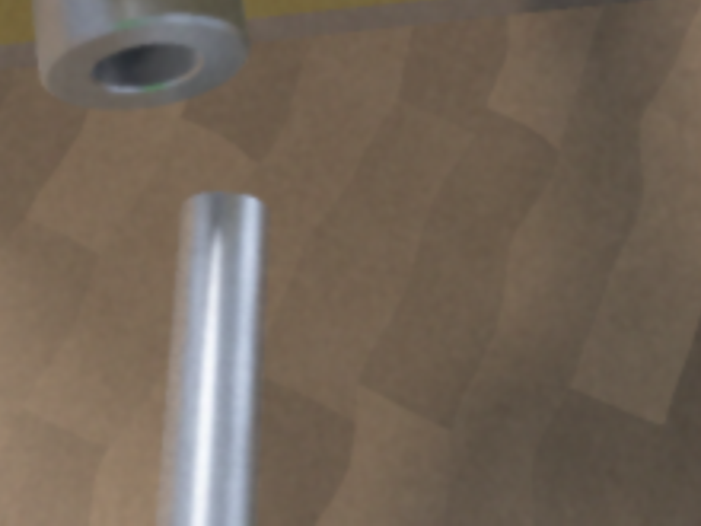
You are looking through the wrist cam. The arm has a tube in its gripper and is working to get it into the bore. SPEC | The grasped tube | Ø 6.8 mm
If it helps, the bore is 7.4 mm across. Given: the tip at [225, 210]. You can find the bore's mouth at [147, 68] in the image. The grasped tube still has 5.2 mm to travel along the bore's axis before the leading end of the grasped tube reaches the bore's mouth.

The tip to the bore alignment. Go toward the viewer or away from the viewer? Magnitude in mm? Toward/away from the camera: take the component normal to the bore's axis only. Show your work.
Tip at [225, 210], bore at [147, 68]
Gap along the axis ≈ 5.2 mm
Pushed straight in, it lands at [214, 144]
Its miss has a component of 86.0 px away from the viewer
Scale that way ≈ 5.25 px/mm
Offset = 86.0 / 5.25 = 16.4 mm
Final answer: 16.4 mm toward

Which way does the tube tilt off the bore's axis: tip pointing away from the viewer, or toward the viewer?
away

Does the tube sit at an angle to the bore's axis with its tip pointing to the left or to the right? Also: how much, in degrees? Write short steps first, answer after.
Tip at [225, 210]
20 mm back along its center line: [208, 491]
If it were straight, that would be at [273, 494]
The difference has a component of 63.7 px to the left
At about 14.67 px/mm, that's 63.7 / 14.67 = 4.3 mm
Its tail end leans asin(4.3 / 20) = 12° that way, so its tip points to the right
Final answer: 12° right

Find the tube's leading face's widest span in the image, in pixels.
89

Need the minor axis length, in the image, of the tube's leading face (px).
36

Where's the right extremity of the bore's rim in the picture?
[199, 60]

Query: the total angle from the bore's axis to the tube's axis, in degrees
14
